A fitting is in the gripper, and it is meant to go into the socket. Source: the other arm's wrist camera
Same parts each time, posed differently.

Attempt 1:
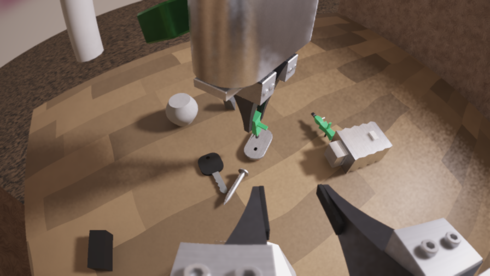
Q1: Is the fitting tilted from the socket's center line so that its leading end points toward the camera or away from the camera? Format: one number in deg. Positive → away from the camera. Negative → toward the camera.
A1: 16

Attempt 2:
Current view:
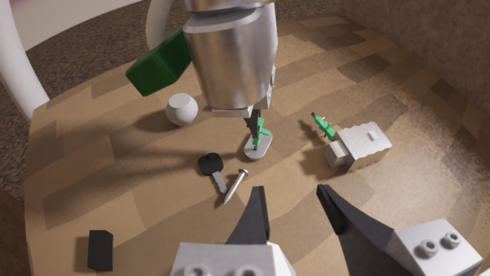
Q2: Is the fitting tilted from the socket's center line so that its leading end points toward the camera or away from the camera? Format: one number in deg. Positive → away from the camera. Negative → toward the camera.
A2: 0

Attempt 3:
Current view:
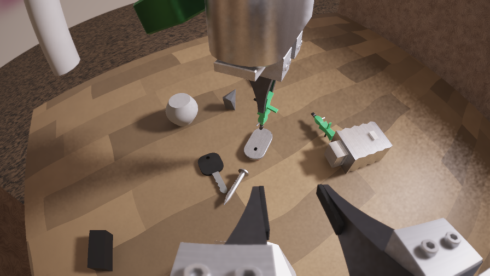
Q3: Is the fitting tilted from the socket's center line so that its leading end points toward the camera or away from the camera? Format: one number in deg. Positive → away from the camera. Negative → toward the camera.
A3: 0

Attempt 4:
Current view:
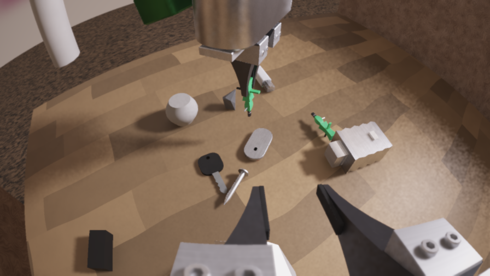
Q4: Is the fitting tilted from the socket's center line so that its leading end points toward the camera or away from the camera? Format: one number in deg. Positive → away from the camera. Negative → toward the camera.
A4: -7

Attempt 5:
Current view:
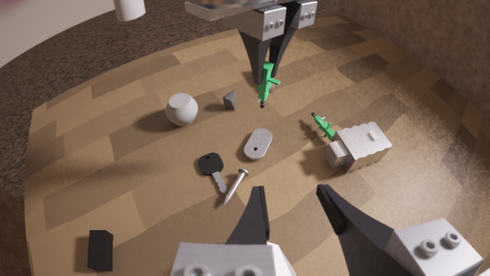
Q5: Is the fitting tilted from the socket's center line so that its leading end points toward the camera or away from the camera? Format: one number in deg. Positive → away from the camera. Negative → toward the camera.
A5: 0

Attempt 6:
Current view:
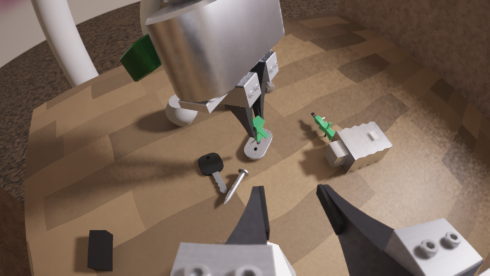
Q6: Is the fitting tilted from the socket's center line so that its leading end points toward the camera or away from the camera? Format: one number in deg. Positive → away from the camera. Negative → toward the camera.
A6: 14

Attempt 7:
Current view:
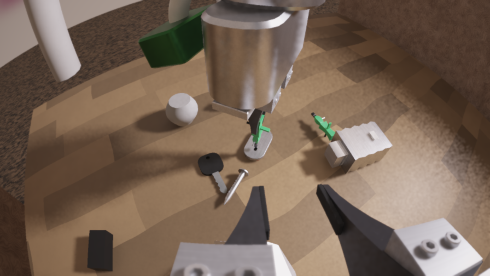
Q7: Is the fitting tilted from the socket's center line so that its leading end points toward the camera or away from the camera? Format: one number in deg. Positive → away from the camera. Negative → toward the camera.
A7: 0

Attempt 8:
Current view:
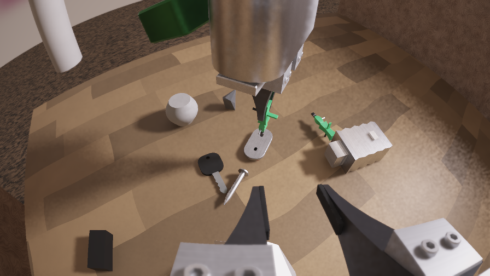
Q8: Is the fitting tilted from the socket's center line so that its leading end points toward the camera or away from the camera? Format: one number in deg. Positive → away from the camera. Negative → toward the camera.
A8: 0
